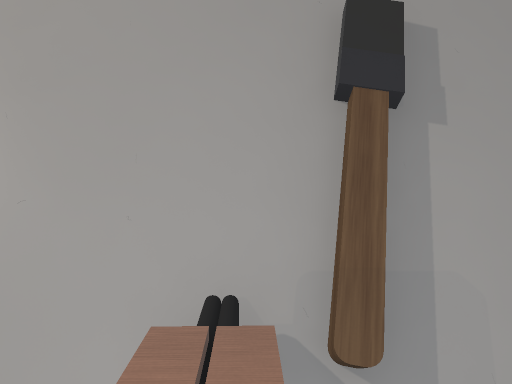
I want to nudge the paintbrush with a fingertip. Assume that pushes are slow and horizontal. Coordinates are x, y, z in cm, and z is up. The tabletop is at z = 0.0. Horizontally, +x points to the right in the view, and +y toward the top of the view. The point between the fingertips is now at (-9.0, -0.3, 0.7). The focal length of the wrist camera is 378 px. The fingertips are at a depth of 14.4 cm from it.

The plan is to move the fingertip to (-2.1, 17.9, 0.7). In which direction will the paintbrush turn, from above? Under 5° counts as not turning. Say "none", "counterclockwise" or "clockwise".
none

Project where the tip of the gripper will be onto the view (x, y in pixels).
(348, 4)

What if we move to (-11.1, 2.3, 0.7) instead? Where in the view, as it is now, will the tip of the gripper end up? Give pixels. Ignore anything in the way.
(173, 254)
